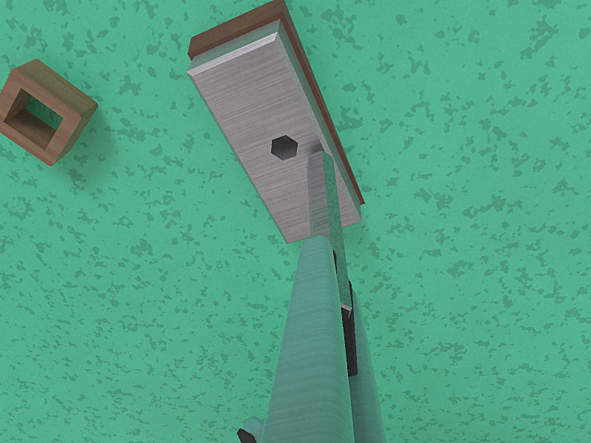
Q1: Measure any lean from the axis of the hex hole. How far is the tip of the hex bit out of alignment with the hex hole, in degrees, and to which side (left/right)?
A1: 4 degrees, left
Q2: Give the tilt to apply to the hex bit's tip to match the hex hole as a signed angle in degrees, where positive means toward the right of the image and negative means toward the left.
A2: +4°
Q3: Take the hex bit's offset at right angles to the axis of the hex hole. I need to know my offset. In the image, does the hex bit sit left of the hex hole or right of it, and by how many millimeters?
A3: Right of it, 11.9 mm
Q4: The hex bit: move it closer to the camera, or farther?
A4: Closer
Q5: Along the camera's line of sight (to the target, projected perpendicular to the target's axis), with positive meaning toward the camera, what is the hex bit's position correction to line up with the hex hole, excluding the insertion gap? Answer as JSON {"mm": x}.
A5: {"mm": 2.4}
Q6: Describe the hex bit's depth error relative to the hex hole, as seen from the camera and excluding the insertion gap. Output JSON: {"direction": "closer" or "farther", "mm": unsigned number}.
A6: {"direction": "farther", "mm": 2.4}
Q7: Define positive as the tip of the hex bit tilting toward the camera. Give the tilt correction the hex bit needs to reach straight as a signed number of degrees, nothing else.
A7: -5
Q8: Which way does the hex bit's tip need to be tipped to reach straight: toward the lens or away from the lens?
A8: Away from the lens, by 5°.
